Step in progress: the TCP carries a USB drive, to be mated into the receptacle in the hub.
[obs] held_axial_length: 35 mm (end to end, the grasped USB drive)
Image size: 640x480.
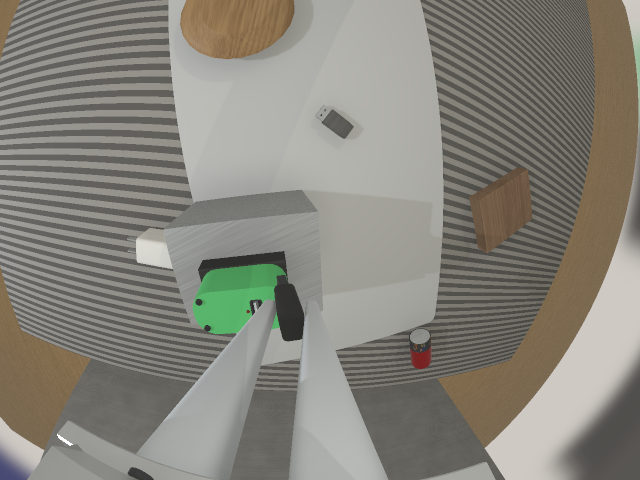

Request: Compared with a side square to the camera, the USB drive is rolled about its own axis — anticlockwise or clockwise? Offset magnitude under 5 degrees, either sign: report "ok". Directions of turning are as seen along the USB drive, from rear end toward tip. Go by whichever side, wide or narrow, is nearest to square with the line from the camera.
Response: clockwise
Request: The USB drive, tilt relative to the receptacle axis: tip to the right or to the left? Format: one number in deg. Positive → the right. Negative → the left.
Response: -4
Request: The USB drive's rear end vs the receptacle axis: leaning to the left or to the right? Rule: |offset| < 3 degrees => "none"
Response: right
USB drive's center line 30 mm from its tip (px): [291, 319]
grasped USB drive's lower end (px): [281, 285]
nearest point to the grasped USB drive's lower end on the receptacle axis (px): [257, 314]
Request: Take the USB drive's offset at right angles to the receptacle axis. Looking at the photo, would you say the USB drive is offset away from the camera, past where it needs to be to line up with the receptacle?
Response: No
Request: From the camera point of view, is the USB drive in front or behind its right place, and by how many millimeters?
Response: In front, 18 mm
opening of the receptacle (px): [257, 310]
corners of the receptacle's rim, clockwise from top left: [251, 301], [260, 300], [263, 318], [254, 319]
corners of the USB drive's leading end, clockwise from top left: [276, 275], [285, 274], [286, 294], [277, 295]
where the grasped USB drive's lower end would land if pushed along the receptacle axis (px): [281, 281]
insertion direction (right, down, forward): [-0.19, -0.34, 0.92]
